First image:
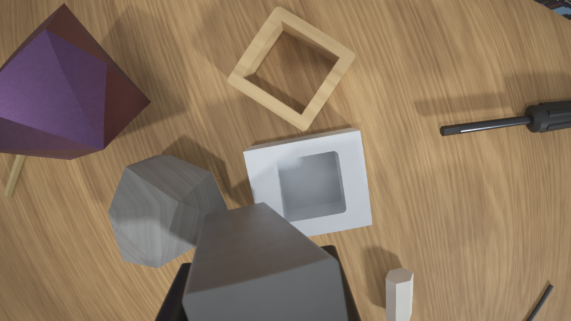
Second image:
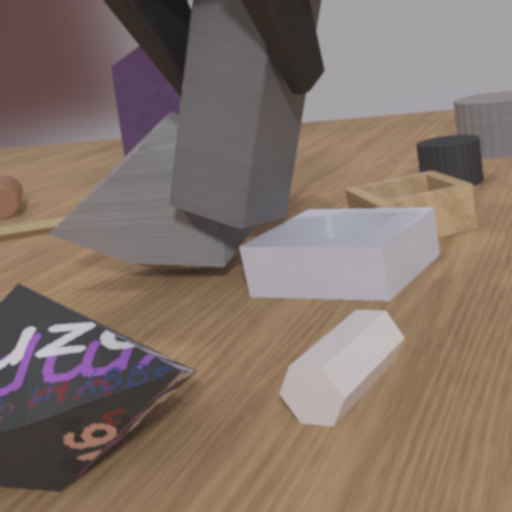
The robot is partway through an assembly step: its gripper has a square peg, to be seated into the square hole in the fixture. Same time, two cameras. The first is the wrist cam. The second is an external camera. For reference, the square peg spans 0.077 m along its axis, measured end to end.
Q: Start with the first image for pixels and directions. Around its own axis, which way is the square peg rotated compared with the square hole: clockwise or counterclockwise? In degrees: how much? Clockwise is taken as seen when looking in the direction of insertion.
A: 0 deg
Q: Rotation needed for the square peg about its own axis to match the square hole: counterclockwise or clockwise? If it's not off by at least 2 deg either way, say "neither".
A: neither
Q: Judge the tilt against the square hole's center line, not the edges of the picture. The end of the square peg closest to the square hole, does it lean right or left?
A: It leans left.
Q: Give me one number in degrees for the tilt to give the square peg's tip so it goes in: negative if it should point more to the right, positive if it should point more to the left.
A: -13°
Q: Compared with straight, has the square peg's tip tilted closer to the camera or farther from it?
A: Farther from the camera.
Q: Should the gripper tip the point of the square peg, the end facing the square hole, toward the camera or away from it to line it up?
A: Toward the camera
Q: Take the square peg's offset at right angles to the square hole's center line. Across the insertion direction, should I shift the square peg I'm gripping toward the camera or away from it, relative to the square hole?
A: I should shift it toward the camera.
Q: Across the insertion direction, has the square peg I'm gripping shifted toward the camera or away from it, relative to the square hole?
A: It has shifted away from the camera.
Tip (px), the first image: [241, 239]
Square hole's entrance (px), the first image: [310, 187]
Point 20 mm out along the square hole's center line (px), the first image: [312, 203]
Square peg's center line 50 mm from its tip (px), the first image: [257, 285]
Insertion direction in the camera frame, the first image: [0.05, -0.19, 0.98]
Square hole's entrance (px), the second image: [342, 225]
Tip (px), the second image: [229, 210]
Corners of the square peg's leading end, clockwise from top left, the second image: [166, 204], [220, 193], [288, 216], [240, 229]
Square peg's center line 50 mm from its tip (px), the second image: [251, 53]
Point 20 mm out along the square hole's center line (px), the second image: [332, 166]
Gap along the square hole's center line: 9.8 mm
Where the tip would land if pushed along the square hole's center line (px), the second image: [235, 239]
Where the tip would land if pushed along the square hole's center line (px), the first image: [245, 229]
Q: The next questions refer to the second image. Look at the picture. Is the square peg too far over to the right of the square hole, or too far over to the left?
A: left
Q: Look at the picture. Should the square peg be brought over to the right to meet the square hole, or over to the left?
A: right
